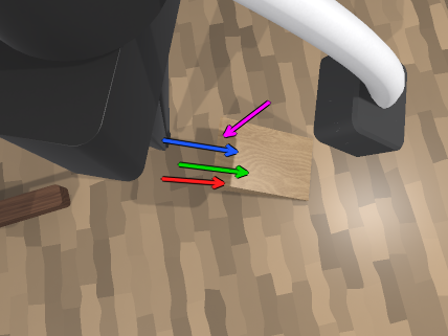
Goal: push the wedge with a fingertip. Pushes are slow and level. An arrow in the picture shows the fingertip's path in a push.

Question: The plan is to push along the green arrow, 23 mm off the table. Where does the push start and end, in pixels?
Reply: From (180, 164) to (246, 172)

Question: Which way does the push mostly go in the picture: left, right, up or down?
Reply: right

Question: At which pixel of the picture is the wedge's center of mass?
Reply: (251, 159)

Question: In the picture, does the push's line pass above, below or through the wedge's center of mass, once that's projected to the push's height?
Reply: Below it

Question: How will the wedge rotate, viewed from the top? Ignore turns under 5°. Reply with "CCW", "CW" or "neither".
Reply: CCW
